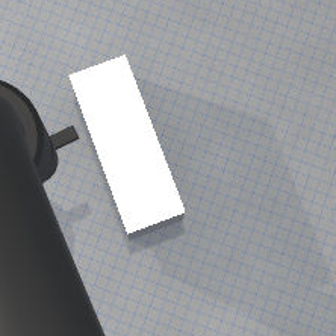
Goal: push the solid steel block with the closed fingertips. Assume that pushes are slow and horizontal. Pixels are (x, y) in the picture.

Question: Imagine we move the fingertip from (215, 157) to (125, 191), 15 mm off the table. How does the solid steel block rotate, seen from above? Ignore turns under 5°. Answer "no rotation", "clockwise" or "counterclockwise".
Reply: clockwise
